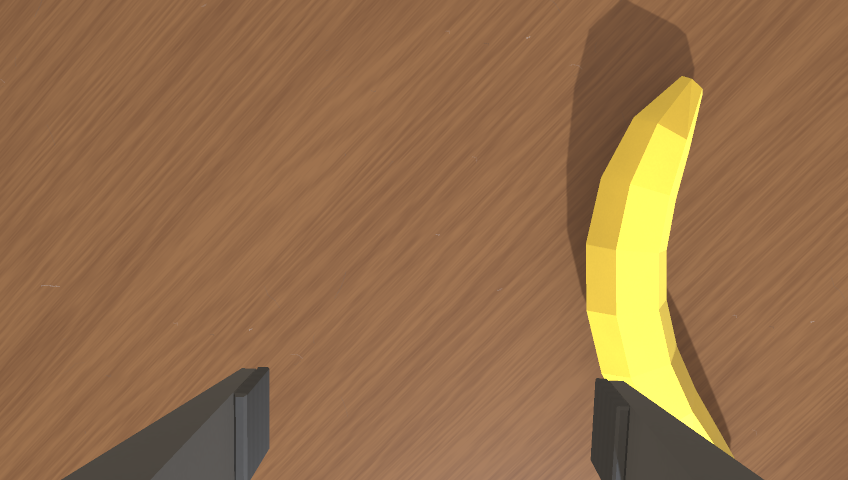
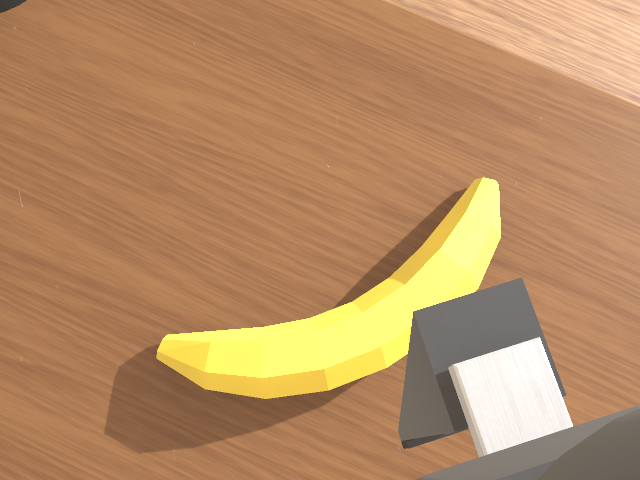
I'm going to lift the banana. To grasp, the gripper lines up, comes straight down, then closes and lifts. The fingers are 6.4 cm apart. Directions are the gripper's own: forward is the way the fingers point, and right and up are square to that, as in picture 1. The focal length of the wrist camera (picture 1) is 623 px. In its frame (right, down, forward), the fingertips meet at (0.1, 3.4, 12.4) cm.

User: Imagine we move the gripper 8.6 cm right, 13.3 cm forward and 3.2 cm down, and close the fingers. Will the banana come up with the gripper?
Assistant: No.
